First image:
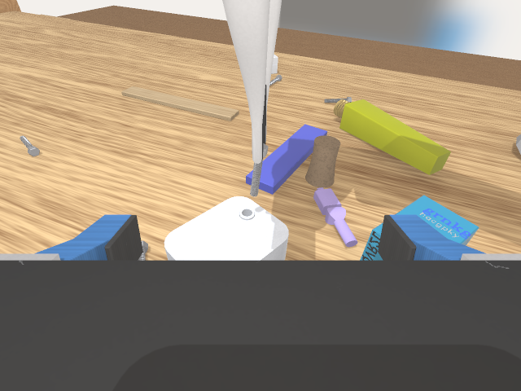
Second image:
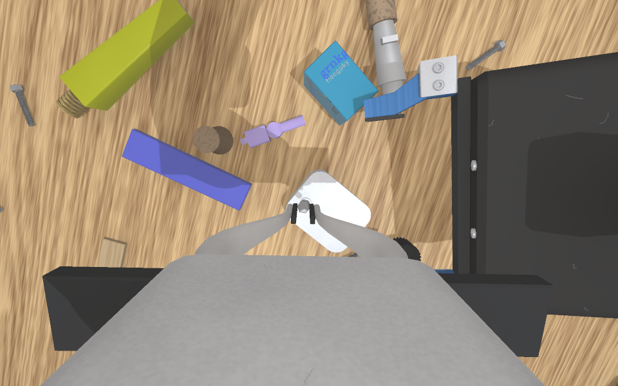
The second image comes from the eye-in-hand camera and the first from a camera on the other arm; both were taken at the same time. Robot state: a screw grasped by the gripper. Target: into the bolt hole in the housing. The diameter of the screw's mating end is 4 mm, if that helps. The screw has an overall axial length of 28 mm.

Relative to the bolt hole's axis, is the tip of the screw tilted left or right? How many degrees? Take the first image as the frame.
5° left

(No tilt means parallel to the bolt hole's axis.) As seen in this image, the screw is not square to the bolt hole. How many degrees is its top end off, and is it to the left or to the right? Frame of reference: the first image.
5 degrees, to the right

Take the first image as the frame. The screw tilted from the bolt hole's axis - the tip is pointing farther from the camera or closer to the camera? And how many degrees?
0°

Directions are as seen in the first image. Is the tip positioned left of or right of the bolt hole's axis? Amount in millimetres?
3.3 mm right

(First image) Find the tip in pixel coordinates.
(253, 194)

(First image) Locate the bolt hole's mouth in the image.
(247, 212)

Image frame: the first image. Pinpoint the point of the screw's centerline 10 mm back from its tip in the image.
(256, 178)

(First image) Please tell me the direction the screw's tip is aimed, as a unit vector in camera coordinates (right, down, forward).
[-0.12, 0.75, 0.65]

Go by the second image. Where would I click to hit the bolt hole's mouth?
(305, 203)

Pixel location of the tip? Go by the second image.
(304, 202)

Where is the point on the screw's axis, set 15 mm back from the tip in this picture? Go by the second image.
(303, 204)

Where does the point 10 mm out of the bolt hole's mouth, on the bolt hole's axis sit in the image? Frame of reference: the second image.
(305, 206)

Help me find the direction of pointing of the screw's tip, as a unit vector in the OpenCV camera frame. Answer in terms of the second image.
[0.00, -0.10, 1.00]

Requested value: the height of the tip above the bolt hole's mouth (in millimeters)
12.0

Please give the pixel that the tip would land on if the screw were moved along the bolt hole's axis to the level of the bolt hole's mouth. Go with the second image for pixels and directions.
(304, 199)

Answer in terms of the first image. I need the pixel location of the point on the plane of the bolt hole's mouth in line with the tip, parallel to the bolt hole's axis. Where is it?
(253, 211)
